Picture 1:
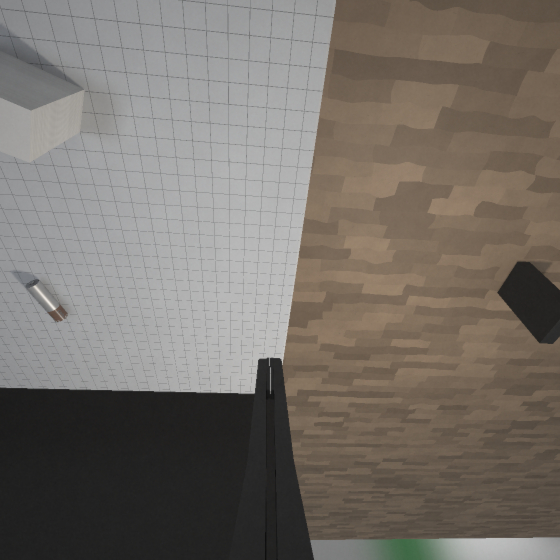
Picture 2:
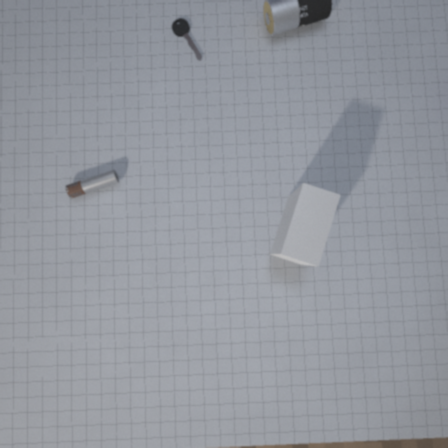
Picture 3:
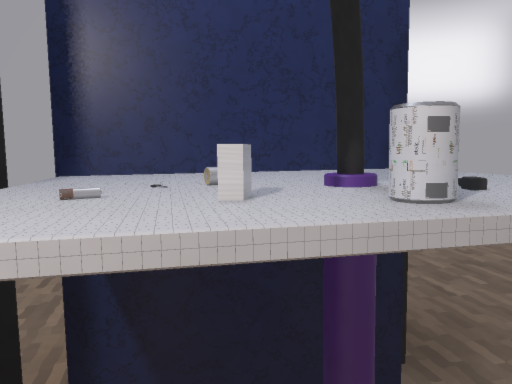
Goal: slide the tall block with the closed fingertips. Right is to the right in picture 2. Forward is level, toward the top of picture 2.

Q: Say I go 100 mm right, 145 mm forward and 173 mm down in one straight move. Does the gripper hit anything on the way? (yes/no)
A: no
